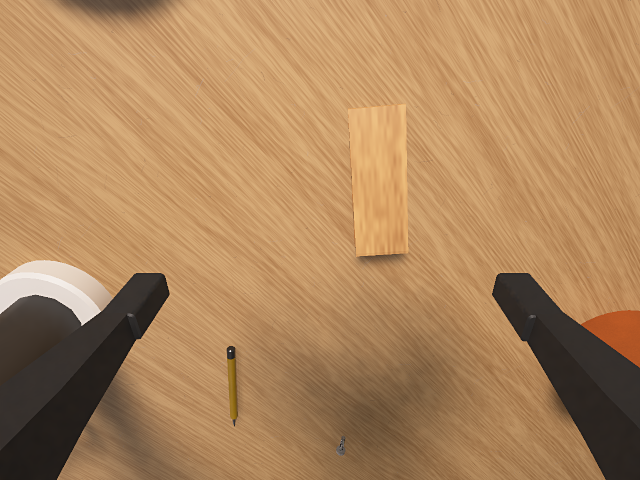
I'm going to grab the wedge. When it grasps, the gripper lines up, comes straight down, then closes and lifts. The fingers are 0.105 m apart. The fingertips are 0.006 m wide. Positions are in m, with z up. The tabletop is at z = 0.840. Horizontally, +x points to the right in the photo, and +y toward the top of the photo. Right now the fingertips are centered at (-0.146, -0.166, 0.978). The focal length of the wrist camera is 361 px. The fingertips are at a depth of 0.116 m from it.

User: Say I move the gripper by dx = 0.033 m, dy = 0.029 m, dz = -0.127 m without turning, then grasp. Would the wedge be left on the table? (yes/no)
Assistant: yes

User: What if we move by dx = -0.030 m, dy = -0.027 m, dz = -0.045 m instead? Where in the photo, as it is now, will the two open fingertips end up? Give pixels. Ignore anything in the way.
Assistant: (154, 274) and (377, 274)

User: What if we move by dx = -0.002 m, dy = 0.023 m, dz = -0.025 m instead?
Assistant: (176, 191) and (474, 188)

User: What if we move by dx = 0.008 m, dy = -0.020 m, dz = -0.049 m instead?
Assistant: (234, 258) and (460, 258)

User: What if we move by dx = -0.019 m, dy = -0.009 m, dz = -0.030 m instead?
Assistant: (156, 259) and (411, 259)

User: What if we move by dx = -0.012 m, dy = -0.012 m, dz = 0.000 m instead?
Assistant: (141, 313) and (449, 314)

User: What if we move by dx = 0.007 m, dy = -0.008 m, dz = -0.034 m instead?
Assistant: (220, 254) and (473, 254)

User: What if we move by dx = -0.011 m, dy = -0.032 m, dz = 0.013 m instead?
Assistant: (139, 384) and (454, 387)
